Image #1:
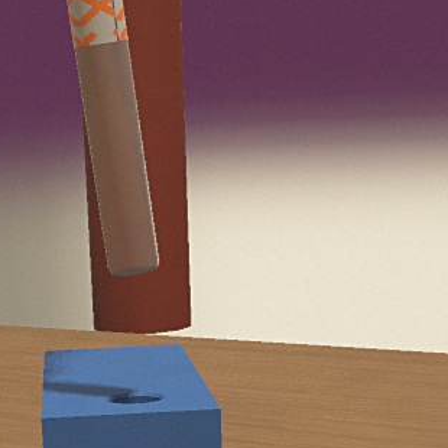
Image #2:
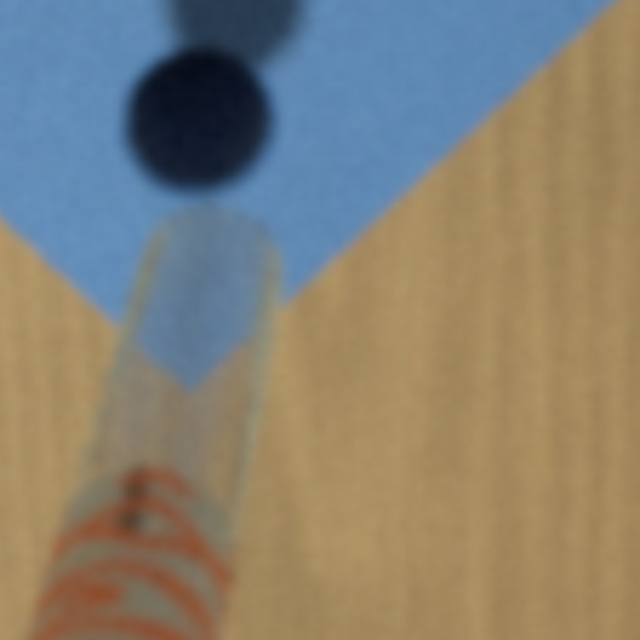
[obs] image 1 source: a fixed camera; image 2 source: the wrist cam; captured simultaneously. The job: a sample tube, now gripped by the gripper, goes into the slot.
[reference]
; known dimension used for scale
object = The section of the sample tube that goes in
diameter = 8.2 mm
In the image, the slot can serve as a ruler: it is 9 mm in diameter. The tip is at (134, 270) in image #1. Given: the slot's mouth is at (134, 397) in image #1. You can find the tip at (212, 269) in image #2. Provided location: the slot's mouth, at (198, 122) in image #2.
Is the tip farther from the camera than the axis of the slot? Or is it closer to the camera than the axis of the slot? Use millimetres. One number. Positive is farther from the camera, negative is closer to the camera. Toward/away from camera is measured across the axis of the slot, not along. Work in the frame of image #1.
-0.9
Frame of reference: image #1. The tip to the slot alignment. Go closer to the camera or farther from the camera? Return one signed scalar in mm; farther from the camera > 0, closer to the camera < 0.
0.9
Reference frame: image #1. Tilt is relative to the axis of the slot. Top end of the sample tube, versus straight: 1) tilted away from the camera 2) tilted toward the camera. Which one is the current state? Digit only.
2
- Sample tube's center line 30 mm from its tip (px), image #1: (106, 78)
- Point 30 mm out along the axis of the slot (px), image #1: (126, 212)
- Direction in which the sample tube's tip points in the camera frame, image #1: [0.14, 0.93, 0.33]
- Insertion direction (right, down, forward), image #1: [0.04, 0.97, 0.25]
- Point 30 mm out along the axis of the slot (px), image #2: (221, 314)
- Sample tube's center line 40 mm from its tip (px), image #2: (134, 600)
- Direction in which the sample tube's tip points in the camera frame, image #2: [0.13, -0.51, 0.85]
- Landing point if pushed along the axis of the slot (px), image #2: (197, 140)
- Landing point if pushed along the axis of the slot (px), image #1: (140, 398)
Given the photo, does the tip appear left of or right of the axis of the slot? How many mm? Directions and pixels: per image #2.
Left, 0.2 mm
